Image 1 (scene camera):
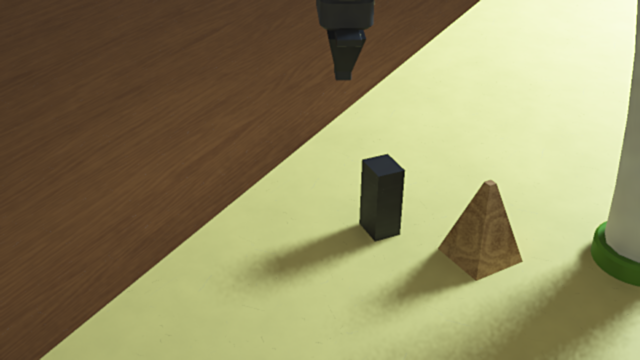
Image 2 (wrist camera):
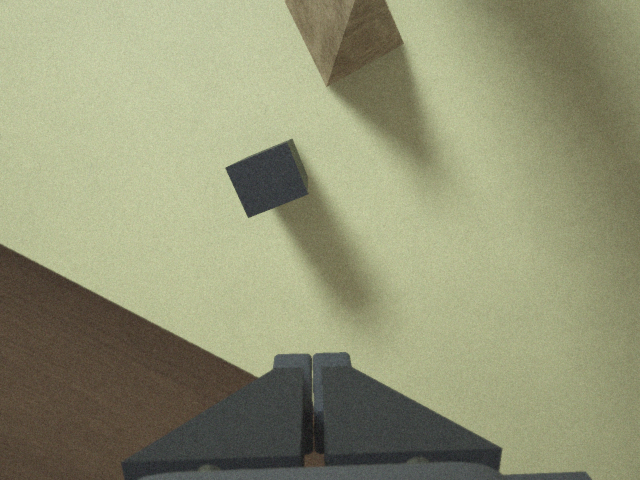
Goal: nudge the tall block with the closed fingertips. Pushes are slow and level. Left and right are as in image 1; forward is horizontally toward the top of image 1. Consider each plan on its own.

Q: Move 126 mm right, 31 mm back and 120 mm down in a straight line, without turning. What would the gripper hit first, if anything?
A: The wooden pyramid

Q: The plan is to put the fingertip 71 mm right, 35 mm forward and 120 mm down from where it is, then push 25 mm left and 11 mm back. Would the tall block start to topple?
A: Yes

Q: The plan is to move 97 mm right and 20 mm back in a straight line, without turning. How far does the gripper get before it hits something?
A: All the way
